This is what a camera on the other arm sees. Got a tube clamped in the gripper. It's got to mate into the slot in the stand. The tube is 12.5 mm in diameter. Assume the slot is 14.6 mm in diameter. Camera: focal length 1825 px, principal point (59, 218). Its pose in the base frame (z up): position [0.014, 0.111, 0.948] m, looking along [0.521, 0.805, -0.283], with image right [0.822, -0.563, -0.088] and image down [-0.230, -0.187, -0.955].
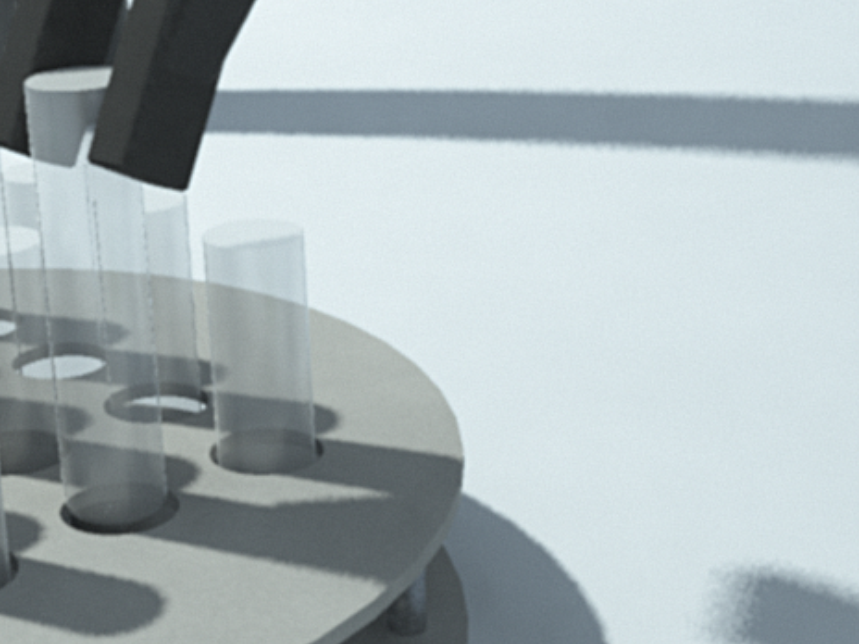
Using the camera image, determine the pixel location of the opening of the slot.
(119, 508)
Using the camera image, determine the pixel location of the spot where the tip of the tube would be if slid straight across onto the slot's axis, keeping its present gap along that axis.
(119, 507)
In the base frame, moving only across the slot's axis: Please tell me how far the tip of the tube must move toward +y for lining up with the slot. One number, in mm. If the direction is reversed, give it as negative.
-1.0
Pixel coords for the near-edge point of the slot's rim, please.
(121, 535)
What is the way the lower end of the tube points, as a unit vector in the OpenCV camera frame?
[0.09, 0.96, 0.28]
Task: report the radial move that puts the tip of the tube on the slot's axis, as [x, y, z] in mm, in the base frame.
[-0.3, -1.0, 0.0]
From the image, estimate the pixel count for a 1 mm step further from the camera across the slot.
3.6
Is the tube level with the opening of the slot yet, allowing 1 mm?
yes
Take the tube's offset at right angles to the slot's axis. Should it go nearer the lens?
Yes
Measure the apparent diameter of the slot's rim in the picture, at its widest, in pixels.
120 px
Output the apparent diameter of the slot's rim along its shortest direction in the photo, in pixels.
53 px
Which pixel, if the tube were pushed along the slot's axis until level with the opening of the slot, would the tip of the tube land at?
(116, 504)
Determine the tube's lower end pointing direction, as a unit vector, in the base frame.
[0.00, 0.00, -1.00]
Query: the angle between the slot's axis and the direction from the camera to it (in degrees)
64 degrees
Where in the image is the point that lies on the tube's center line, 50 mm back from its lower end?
(81, 104)
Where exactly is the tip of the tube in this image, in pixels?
(116, 503)
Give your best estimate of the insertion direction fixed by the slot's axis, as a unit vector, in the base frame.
[0.00, 0.00, -1.00]
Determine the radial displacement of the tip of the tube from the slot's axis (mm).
1.1 mm
